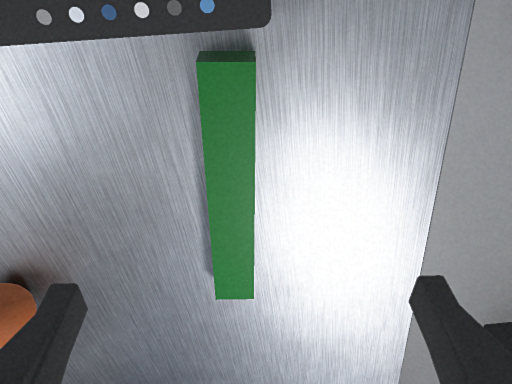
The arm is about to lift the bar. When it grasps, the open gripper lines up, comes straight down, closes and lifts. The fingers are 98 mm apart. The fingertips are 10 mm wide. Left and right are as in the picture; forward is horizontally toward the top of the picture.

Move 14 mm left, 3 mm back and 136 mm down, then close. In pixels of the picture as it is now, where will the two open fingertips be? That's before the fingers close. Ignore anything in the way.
(139, 112) and (305, 110)

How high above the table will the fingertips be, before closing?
12 mm

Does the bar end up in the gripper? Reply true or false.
true
